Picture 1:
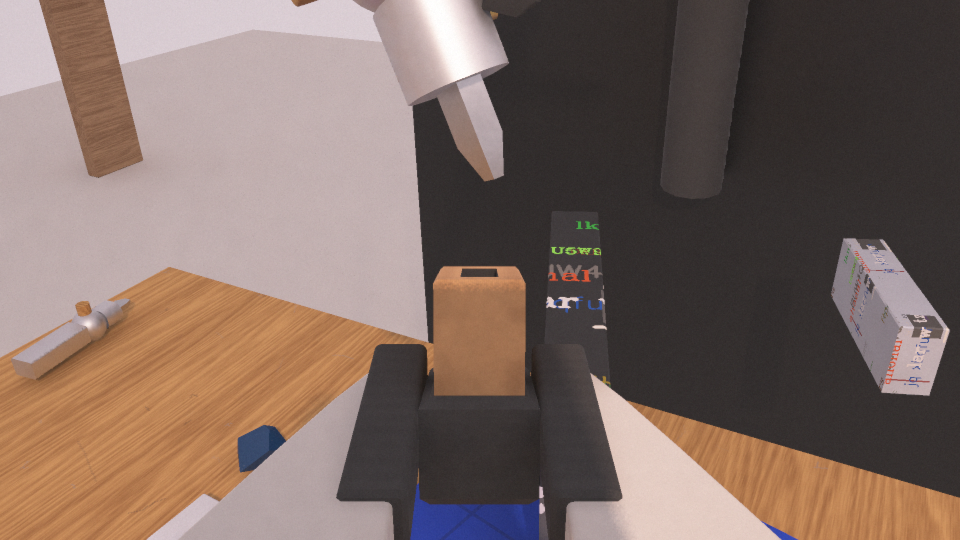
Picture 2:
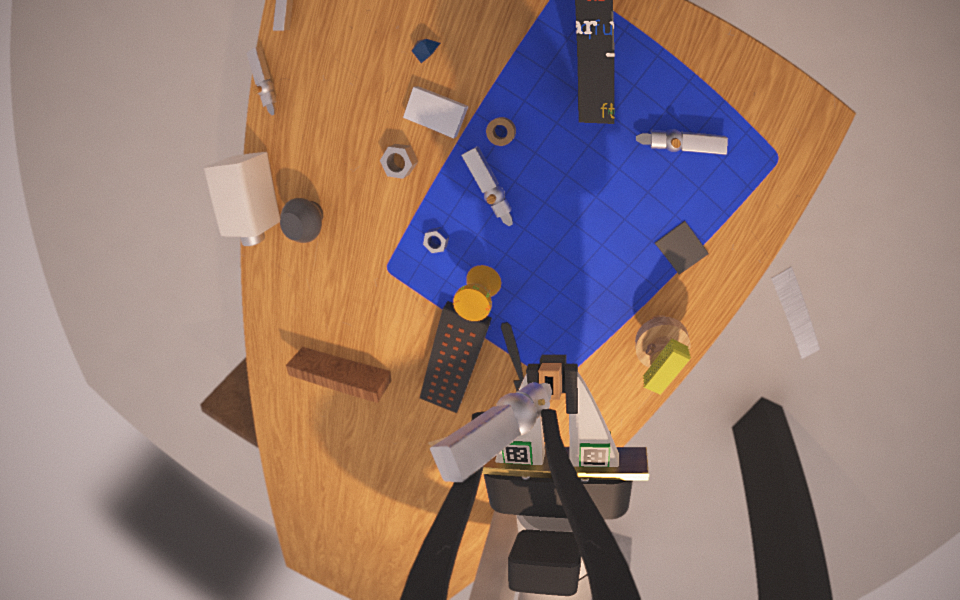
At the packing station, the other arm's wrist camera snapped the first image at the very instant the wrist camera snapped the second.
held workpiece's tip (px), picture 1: [494, 178]
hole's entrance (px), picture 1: [479, 272]
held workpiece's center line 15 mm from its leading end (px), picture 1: [445, 53]
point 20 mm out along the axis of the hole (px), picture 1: [479, 92]
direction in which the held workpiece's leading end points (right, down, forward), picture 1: [0.37, 0.92, 0.16]
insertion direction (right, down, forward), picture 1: [0.00, 1.00, 0.10]
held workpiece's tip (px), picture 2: [549, 387]
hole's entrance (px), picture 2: [549, 385]
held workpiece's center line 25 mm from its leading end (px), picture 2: [519, 411]
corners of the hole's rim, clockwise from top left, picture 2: [544, 376], [553, 376], [553, 394], [545, 394]
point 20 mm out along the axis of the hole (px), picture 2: [543, 401]
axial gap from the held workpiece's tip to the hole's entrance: 10.6 mm
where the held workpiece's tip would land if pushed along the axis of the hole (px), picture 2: [552, 380]
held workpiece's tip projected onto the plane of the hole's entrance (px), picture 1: [493, 270]

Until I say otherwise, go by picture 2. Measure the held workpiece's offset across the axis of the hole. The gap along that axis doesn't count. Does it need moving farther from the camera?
Yes.

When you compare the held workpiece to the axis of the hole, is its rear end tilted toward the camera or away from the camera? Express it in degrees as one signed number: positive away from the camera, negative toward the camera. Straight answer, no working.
+12

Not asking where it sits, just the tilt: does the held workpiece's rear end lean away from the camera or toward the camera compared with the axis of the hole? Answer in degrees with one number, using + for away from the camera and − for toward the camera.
+12

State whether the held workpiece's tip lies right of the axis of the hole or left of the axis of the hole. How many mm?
0.7 mm right

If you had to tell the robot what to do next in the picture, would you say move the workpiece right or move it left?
I'd say move it left.

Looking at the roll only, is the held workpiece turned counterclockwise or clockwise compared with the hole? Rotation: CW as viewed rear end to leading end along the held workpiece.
counterclockwise

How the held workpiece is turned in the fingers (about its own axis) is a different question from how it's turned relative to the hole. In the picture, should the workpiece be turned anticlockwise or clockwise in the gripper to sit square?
clockwise
